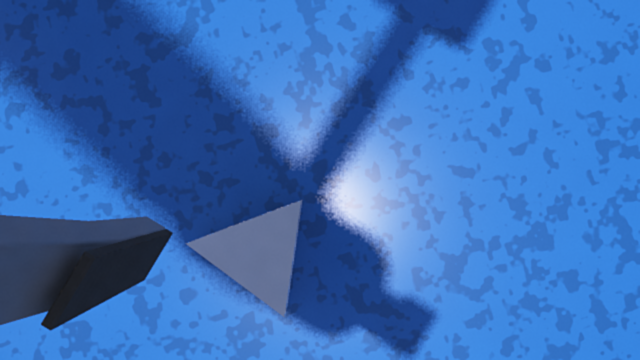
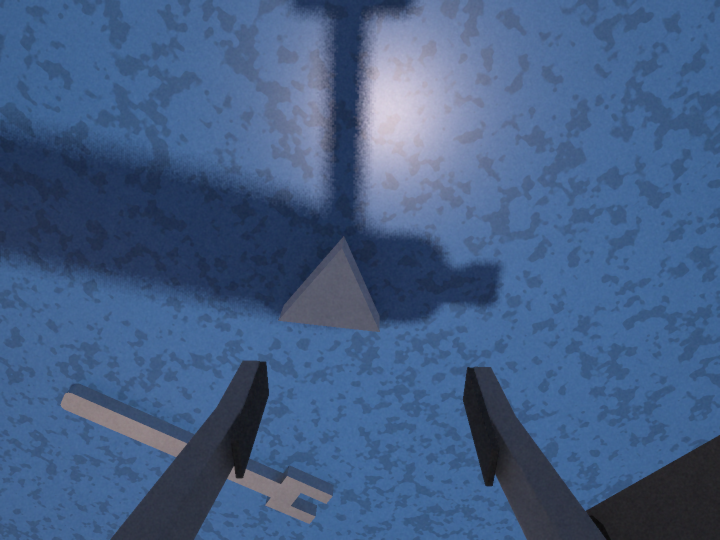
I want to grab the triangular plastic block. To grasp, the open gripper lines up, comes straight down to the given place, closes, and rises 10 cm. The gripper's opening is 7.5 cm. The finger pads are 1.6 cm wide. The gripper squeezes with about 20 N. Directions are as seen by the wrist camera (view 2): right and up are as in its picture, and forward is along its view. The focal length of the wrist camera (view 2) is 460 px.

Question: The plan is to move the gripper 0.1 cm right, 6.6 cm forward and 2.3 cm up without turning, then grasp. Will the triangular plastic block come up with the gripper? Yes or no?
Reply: No
